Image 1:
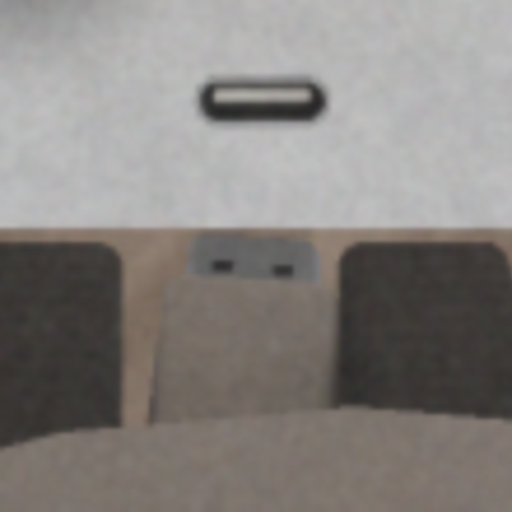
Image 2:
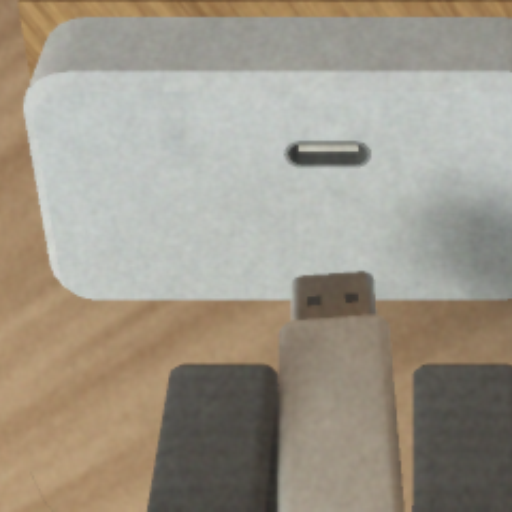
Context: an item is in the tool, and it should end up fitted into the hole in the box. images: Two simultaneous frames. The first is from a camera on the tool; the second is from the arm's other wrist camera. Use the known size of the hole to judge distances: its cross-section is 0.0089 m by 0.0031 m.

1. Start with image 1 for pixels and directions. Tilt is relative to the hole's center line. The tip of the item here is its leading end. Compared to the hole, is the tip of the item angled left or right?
Right.
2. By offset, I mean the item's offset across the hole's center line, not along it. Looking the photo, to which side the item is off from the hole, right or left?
Left
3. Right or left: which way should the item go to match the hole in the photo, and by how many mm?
Right, 1.5 mm
